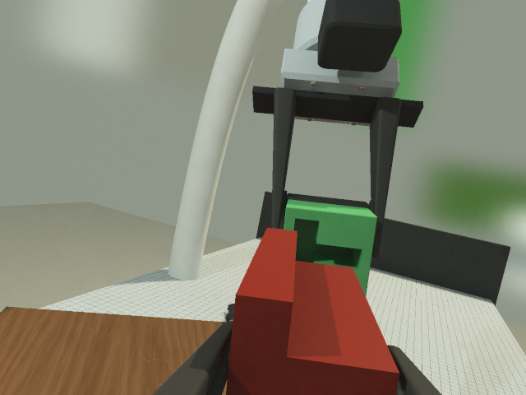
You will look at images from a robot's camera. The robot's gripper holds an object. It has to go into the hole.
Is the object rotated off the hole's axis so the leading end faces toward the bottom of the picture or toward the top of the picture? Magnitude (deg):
1 deg down
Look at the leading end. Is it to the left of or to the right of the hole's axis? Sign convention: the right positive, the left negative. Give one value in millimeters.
-10.9
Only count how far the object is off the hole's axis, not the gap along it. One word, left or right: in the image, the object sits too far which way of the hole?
left
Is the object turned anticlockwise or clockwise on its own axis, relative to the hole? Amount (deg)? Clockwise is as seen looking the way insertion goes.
0 deg
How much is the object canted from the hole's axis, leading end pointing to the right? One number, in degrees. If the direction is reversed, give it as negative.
0
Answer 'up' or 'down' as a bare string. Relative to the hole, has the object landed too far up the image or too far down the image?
up
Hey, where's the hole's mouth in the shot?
(325, 256)
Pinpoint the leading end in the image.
(306, 275)
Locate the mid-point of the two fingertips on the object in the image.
(309, 339)
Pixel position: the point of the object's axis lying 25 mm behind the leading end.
(307, 296)
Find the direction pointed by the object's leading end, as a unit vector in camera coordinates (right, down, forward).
[0.09, -0.12, 0.99]
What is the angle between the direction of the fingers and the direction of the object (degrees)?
1
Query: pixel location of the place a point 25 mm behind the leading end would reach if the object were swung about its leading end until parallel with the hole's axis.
(306, 297)
